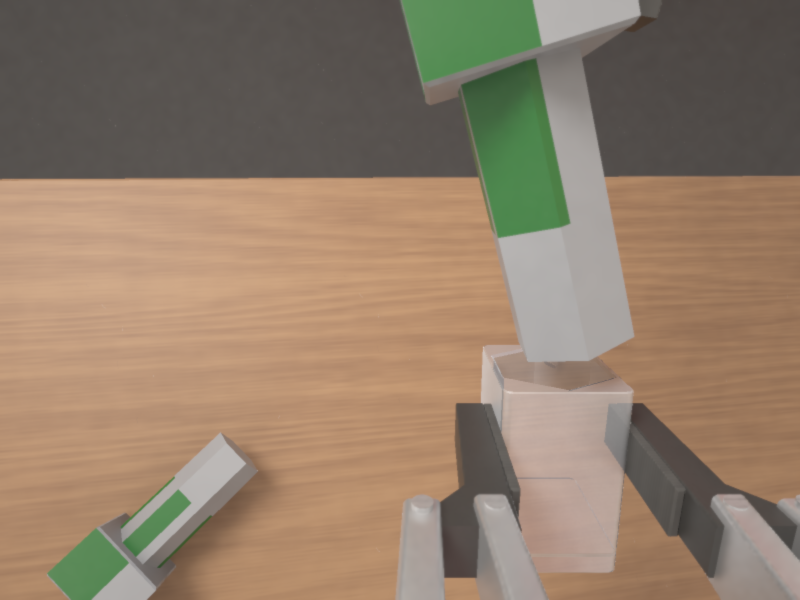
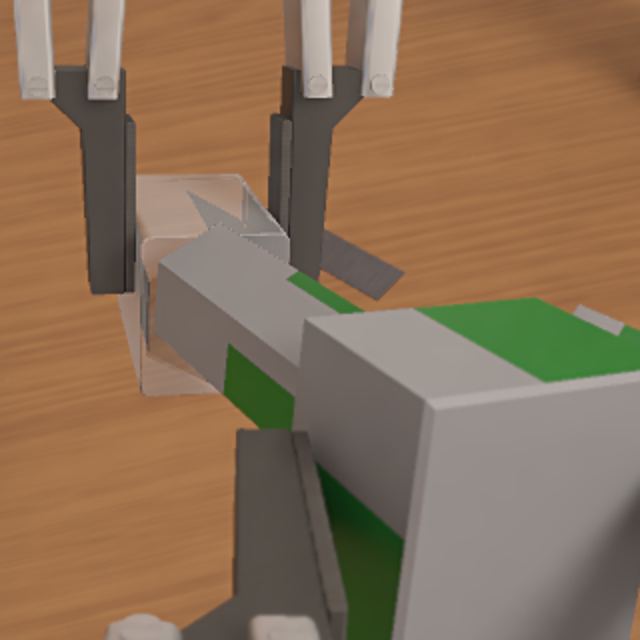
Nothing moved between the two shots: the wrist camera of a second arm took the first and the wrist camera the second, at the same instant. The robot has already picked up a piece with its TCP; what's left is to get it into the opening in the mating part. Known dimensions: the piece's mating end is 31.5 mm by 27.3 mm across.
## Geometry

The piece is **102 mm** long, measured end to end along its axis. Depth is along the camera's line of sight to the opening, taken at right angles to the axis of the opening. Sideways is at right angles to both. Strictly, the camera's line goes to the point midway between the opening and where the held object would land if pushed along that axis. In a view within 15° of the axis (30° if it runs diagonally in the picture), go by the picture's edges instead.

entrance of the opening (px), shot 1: (550, 365)
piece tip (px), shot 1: (572, 339)
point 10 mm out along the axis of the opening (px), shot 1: (552, 333)
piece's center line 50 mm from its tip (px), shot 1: (532, 155)
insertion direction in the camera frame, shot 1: [0.00, 0.97, 0.23]
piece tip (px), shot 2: (213, 292)
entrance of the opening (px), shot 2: (214, 316)
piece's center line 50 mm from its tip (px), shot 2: (336, 383)
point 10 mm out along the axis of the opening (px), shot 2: (222, 333)
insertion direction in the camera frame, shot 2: [-0.15, -0.26, 0.96]
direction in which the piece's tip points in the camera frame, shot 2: [-0.41, -0.23, 0.88]
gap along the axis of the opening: 11 mm
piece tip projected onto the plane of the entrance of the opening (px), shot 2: (204, 274)
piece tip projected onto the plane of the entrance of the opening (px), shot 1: (569, 378)
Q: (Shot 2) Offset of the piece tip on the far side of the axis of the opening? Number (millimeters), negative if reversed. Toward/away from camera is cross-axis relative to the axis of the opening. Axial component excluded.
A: -10
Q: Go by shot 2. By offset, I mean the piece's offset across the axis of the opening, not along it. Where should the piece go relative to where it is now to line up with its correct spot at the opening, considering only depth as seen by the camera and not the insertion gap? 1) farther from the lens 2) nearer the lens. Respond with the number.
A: 1
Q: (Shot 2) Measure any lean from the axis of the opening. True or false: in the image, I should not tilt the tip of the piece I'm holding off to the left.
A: True
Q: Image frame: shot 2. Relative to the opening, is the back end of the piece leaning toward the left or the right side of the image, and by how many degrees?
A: Toward the right side, 15 degrees
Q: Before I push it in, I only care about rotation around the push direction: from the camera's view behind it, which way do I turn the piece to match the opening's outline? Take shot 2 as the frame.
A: Counterclockwise
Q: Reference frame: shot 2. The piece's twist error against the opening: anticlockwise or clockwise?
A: The twist error is clockwise.
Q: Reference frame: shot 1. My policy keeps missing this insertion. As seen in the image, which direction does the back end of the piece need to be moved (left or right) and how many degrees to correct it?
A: Right, 15 degrees
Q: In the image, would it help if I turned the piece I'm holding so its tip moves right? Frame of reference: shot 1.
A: No
